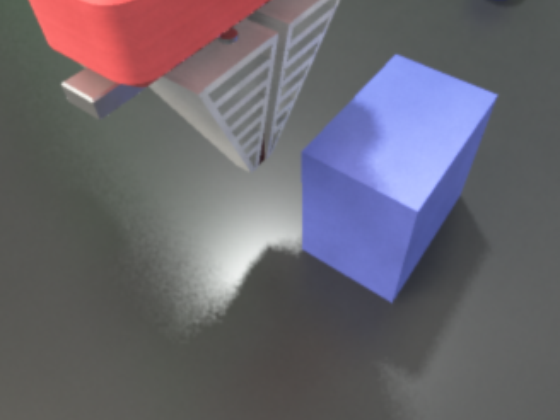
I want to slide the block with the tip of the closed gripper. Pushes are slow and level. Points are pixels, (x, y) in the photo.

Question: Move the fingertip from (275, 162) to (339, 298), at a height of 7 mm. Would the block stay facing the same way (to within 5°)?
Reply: No
